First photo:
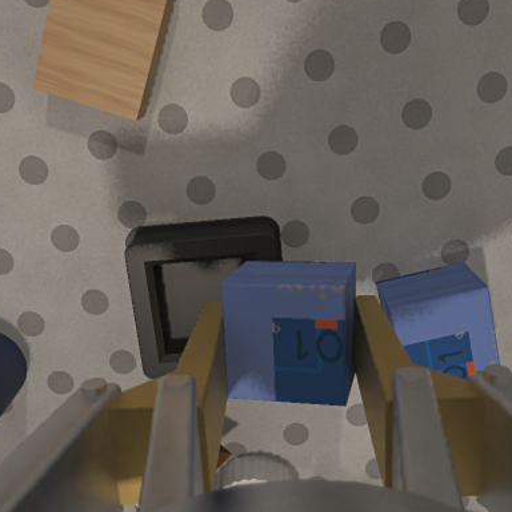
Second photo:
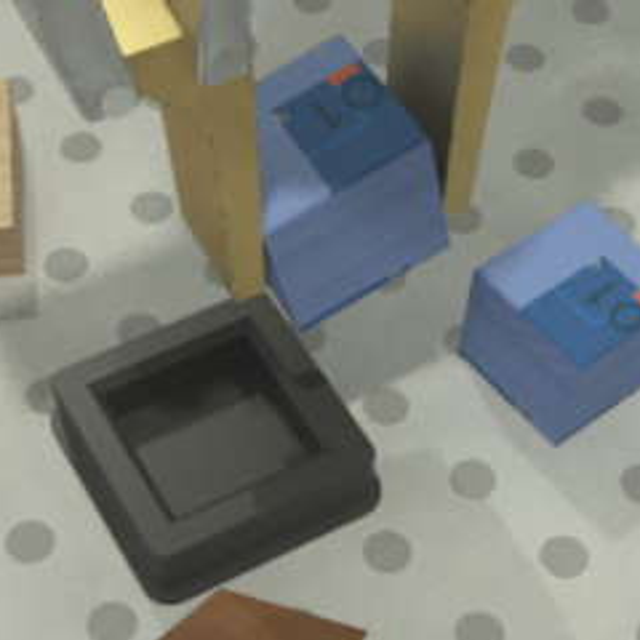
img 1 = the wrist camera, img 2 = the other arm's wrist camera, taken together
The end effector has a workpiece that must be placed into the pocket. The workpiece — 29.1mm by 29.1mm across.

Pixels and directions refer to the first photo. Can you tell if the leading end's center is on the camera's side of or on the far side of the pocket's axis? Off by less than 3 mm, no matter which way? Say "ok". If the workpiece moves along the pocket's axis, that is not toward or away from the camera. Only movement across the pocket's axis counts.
Camera's side
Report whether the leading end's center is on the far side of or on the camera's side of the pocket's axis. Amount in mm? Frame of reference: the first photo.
9.9 mm to the camera's side
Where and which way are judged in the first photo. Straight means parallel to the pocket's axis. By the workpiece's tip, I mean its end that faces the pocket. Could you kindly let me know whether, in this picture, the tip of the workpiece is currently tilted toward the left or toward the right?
The tip is tilted toward the right.
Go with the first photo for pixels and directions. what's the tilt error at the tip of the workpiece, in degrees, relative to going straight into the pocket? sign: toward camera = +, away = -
-4.0°
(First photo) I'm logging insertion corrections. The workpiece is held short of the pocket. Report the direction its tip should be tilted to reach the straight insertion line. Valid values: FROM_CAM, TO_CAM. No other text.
TO_CAM
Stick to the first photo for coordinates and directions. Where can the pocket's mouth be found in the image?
(206, 309)
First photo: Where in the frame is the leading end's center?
(302, 313)
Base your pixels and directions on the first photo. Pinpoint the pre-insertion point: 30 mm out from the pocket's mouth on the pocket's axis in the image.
(197, 351)
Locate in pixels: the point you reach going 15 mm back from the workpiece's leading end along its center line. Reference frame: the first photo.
(291, 331)
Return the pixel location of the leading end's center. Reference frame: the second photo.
(336, 237)
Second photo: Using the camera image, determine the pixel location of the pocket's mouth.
(211, 415)
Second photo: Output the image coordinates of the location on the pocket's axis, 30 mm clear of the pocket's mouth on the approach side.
(203, 305)
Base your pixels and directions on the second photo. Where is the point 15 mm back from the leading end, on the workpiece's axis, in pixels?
(316, 175)
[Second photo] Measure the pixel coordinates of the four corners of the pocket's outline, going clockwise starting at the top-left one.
(100, 388), (245, 326), (325, 443), (175, 512)
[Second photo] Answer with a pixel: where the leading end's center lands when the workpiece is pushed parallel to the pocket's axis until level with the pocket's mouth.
(330, 331)
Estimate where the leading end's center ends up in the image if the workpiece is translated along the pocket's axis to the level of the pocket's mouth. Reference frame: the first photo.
(297, 282)
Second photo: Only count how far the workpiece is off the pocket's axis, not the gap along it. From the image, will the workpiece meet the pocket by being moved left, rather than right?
Yes
